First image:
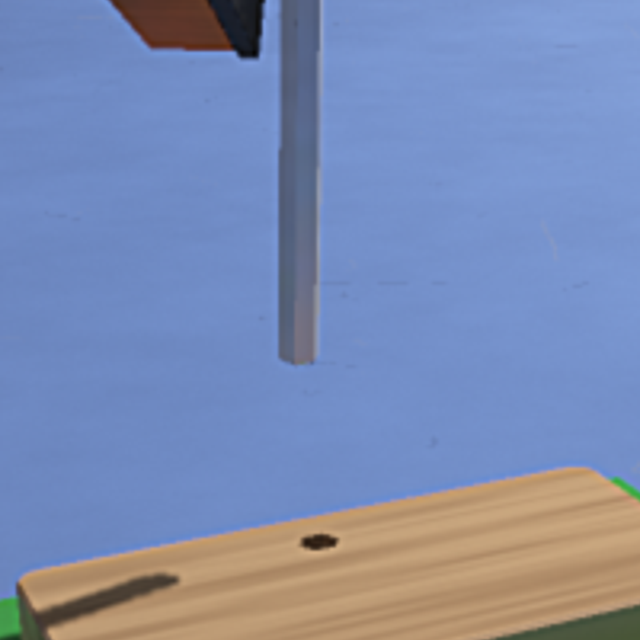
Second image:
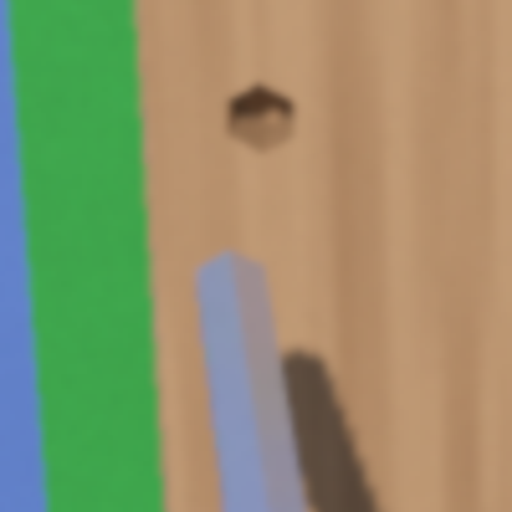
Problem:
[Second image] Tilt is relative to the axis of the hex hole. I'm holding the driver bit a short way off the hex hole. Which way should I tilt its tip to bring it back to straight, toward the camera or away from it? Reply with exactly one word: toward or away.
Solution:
toward

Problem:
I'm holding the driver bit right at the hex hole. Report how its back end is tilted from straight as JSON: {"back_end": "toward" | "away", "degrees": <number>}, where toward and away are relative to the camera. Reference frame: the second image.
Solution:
{"back_end": "toward", "degrees": 3}

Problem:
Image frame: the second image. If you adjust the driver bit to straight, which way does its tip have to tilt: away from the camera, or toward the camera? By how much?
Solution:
Toward the camera, 3 degrees

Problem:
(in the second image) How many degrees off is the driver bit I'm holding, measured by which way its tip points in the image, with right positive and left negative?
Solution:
-10°

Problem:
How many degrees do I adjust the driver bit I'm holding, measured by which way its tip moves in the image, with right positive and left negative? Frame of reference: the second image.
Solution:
10°

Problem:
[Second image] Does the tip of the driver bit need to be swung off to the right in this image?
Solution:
Yes.

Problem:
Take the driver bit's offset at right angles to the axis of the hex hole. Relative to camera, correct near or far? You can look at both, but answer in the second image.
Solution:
Near

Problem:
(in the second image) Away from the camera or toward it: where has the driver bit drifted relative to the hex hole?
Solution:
Away from it

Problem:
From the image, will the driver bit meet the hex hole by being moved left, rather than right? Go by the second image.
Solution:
Yes
